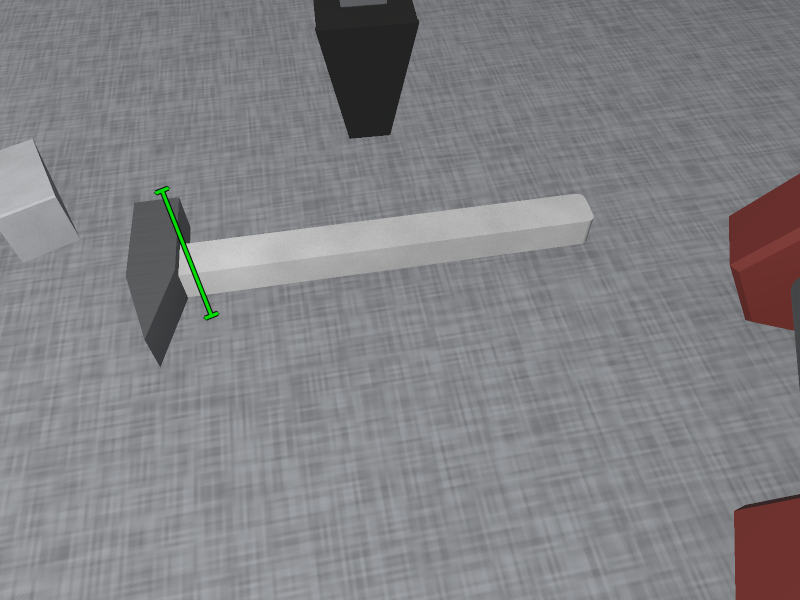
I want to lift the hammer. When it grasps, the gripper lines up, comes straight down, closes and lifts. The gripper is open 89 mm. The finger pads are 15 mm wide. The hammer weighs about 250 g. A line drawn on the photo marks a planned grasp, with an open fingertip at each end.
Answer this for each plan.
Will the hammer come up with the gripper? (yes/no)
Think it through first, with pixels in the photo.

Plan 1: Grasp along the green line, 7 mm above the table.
Open fingertips: (162, 190) and (211, 315)
Way in: clear.
The fingers overlap it by 13 mm from their tips.
Width at the pads: 51 mm
Once gripped, the pads press on it about 15° from head-on.
Weight: about 250 g
Center of mass: (191, 262), 11 mm horizontally from the middle of where it's gripped
The pads can hold that.
Answer: yes
